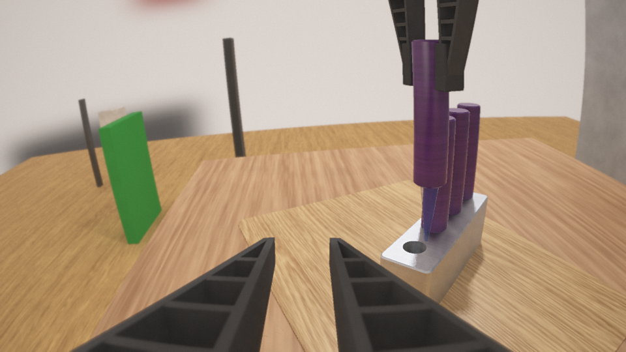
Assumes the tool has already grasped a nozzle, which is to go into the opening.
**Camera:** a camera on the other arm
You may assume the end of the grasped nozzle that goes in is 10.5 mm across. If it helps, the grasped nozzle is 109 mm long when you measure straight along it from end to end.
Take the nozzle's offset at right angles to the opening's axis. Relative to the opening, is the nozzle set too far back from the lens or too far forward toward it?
Too far forward toward the lens, 7 mm.
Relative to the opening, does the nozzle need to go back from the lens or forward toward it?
Back from the lens, 7 mm.
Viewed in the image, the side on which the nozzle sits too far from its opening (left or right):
Right
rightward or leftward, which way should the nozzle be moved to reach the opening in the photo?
leftward
